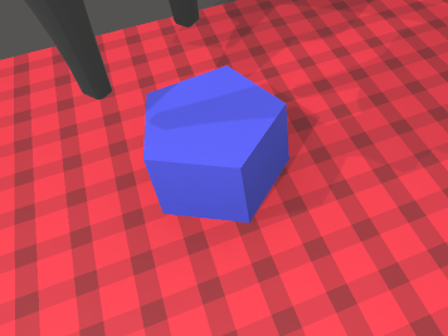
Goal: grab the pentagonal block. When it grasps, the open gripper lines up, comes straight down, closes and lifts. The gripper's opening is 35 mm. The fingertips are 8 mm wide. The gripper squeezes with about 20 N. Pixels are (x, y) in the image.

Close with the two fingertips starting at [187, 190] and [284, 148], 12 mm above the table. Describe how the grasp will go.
A finger hits the pentagonal block on the way in.
